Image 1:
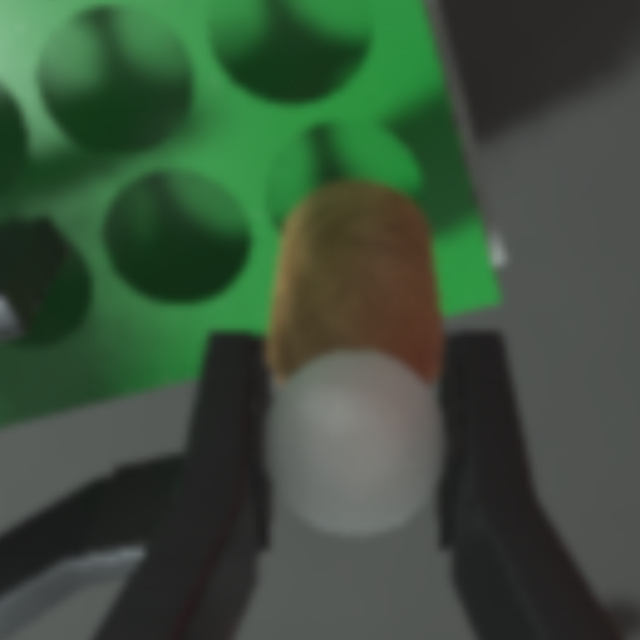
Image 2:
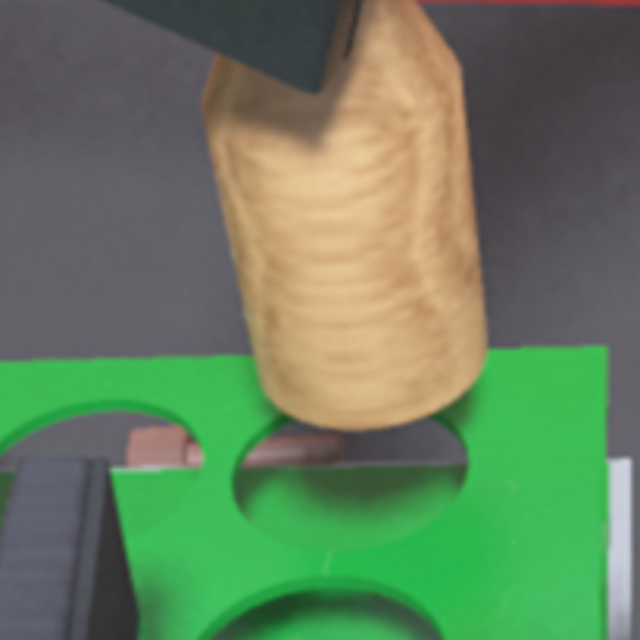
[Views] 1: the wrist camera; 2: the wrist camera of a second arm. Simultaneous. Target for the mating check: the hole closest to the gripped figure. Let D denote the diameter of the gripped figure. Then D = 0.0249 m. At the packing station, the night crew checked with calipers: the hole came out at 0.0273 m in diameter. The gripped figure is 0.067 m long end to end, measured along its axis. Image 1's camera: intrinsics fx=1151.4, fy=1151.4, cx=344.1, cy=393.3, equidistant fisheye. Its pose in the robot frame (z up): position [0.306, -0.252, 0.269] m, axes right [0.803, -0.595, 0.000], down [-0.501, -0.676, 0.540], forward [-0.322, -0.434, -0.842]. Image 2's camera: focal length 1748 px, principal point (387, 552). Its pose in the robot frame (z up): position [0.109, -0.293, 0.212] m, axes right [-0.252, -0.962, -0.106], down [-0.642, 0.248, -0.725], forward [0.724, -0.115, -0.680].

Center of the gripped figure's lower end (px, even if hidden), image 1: (357, 248)
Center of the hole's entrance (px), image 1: (343, 193)
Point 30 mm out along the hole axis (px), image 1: (343, 270)
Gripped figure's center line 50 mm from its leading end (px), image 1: (355, 416)
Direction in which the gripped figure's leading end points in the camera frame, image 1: [0.01, -0.53, 0.85]
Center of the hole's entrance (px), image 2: (349, 468)
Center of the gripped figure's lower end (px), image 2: (372, 358)
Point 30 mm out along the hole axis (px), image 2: (314, 245)
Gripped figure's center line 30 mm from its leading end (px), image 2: (333, 110)
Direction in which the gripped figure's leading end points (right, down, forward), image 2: [0.12, 0.72, 0.69]
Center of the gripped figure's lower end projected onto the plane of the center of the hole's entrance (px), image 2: (387, 461)
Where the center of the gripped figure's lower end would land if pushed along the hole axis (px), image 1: (356, 212)
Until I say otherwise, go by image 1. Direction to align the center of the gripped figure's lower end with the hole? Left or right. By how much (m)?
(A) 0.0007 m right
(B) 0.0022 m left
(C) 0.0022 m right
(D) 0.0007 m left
B
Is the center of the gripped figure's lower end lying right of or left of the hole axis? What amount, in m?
Right, 0.0022 m
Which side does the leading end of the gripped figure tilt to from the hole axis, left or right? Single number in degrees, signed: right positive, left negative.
1
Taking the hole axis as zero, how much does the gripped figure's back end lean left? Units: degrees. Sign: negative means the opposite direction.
1
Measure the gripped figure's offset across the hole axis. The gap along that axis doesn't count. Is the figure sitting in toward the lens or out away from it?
out
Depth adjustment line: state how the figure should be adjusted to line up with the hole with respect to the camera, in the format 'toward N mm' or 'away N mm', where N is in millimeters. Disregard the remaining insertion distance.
toward 3.7 mm
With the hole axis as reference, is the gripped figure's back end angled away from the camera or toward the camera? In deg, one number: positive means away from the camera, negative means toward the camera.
-1
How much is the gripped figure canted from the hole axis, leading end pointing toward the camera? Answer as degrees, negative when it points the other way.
-1
